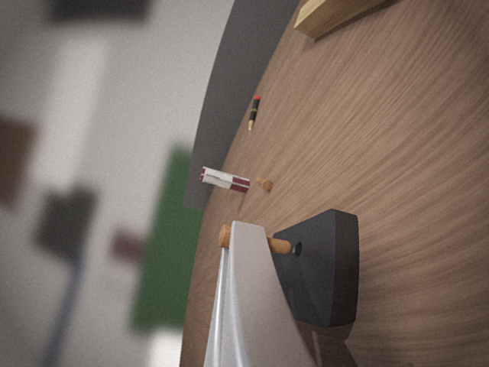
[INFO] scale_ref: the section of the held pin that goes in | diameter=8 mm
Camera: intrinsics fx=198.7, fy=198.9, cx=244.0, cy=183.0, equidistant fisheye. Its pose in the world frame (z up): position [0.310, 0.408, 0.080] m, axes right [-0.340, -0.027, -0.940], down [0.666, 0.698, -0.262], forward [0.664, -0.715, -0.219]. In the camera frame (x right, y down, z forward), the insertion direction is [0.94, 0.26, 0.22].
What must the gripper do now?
It's lined up and straight, so slide it straight in.
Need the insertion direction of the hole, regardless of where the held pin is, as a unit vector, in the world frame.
[0.00, 0.00, -1.00]
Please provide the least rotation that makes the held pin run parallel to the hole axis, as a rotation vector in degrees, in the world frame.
[0, 0, 0]
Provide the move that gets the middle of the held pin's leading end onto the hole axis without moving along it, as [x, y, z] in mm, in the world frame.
[-0.1, 0.0, 0.0]
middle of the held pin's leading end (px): (290, 248)
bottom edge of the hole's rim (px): (296, 256)
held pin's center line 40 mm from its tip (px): (223, 235)
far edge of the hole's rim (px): (293, 248)
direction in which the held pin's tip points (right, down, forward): [0.94, 0.26, 0.22]
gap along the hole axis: 5 mm
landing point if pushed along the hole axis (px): (297, 249)
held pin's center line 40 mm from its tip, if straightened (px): (223, 235)
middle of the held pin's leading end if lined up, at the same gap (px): (290, 248)
